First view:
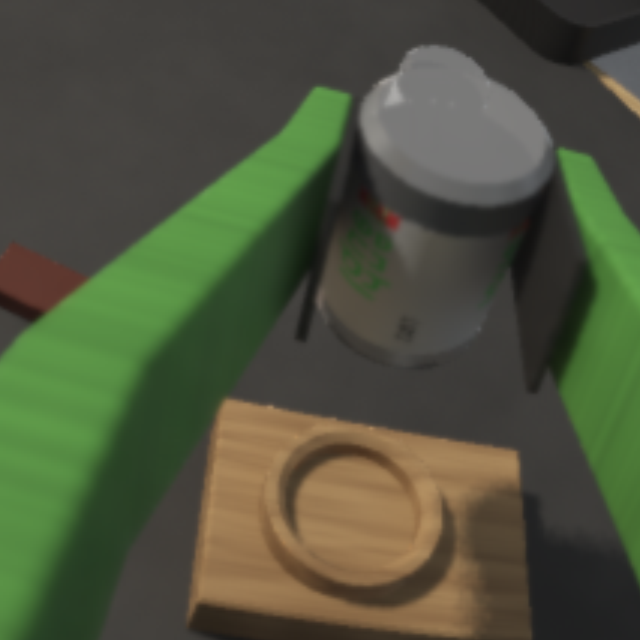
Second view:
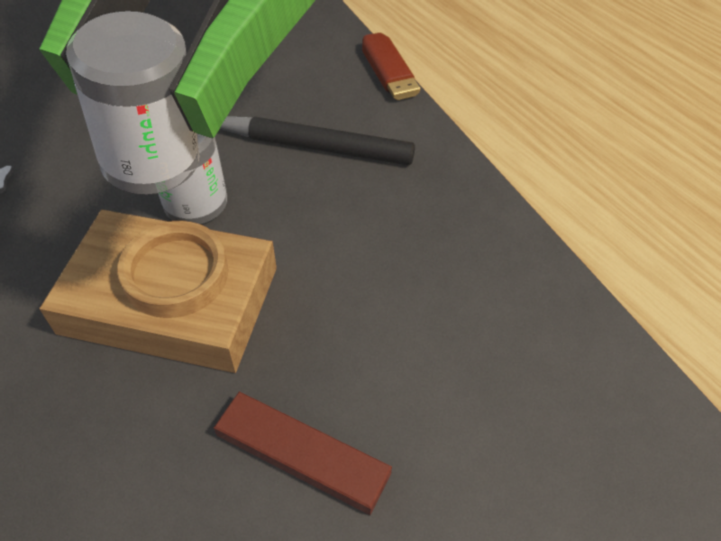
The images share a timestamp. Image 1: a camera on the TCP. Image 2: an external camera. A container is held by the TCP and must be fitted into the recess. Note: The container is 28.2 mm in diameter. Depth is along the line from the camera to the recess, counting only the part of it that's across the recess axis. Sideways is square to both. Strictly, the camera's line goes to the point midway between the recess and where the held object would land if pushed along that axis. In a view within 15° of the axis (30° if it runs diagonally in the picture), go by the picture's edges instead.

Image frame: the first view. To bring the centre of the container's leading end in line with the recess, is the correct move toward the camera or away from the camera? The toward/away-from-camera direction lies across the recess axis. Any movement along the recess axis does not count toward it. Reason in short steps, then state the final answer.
The first view: bottom at [397, 307], recess at [356, 500]
The second view: bottom at [150, 162], recess at [171, 260]
Let g be the gap along the axis, d the offset away from the first view's camera, and s the offset to the right in the first view
s ≈ -11.5 mm
In the first view it looks 31.0 mm out along the axis: 0.51 g + 0.86 d + 0.05 s = 31.0
In the second view it looks 28.8 mm out along the axis: 0.65 g - 0.38 d + 0.66 s = 28.8
Solving: g = 57.5 mm, d = 2.6 mm
Answer: toward
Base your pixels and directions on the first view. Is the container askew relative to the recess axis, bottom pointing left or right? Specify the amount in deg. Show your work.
Bottom at [397, 307]
30 mm back along its center line: [441, 181]
If it were straight, that would be at [460, 186]
The difference has a component of 18.0 px left
At about 6.81 px/mm, that's 18.0 / 6.81 = 2.6 mm
Its tail end leans asin(2.6 / 30) = 5° that way, so its bottom points right
Answer: right, 5°
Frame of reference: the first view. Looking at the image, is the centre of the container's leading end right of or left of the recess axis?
left
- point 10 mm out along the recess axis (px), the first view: [370, 479]
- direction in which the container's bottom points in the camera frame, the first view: [-0.25, 0.71, 0.66]
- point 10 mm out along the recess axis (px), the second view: [165, 242]
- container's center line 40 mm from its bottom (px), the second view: [126, 47]
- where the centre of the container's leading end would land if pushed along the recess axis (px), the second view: [188, 280]
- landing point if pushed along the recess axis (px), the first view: [314, 464]
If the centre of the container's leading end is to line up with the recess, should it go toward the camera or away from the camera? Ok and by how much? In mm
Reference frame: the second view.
away, 11.2 mm
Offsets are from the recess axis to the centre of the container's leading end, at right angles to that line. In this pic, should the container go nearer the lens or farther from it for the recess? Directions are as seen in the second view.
Farther
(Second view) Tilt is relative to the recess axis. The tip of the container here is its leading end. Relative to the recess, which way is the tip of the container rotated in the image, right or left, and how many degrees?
Left, 4 degrees
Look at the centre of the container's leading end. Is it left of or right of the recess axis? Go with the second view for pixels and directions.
right
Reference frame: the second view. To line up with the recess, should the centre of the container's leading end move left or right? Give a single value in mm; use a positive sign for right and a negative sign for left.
-3.6
